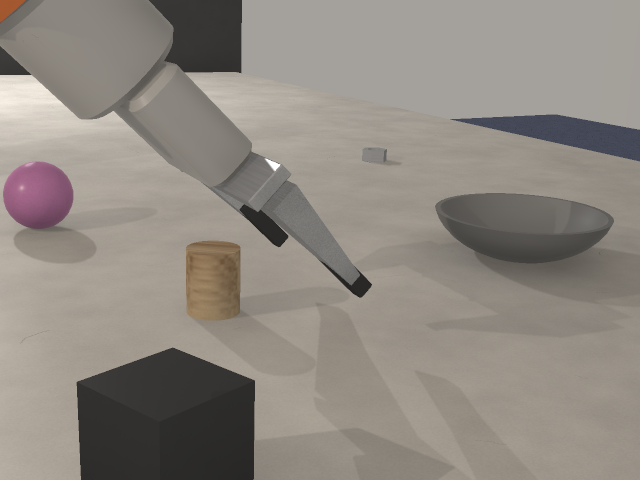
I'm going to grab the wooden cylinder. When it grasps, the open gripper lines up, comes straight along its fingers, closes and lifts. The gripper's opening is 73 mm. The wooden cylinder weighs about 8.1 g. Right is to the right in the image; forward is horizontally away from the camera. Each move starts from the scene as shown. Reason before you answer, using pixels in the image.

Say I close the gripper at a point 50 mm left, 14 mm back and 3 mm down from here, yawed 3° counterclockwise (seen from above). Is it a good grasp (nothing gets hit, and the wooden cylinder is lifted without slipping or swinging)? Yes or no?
Open fingertips: (175, 253) and (239, 299)
Their height above the table: 18 mm
Way in: clear.
The fingers overlap it by 13 mm from their tips.
Width at the pads: 22 mm
Once gripped, the pads press on it about 15° from head-on.
Weight: about 8.1 g
Center of mass: (213, 279)
The pads can hold that.
Answer: Yes

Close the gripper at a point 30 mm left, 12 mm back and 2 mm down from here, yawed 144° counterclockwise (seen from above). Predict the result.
Open fingertips: (230, 299) and (268, 251)
Their height above the table: 19 mm
Way in: clear.
Between the pads: nothing. They close 5 mm short of it.
Answer: The fingers miss it, and close on air.

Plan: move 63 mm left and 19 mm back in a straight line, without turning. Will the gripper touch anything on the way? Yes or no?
Path of the gripper's tip: (318, 262) to (174, 271)
Height above the table: 21 mm to 21 mm
Nothing is in the way.
Answer: No

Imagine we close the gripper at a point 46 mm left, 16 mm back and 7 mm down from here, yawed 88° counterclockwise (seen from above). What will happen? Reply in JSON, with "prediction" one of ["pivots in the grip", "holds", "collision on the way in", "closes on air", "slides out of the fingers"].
Open fingertips: (131, 293) and (289, 276)
Their height above the table: 15 mm
Way in: clear.
The fingers overlap it by 11 mm from their tips.
Width at the pads: 21 mm
Once gripped, the pads press on it about 20° from head-on.
Weight: about 8.1 g
Center of mass: (213, 279)
The pads can hold that.
Answer: {"prediction": "holds"}

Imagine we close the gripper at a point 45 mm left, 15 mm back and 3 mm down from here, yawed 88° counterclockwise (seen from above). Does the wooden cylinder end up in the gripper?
Open fingertips: (134, 284) and (292, 267)
Their height above the table: 18 mm
Way in: clear.
The fingers overlap it by 12 mm from their tips.
Width at the pads: 22 mm
Once gripped, the pads press on it about 20° from head-on.
Weight: about 8.1 g
Center of mass: (213, 279)
The pads can hold that.
Answer: Yes.

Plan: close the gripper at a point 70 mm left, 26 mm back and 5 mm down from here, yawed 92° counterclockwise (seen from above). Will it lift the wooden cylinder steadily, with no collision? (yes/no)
Open fingertips: (69, 297) and (233, 276)
Their height above the table: 16 mm
Way in: a finger hits the wooden cylinder at (238, 257).
Answer: no
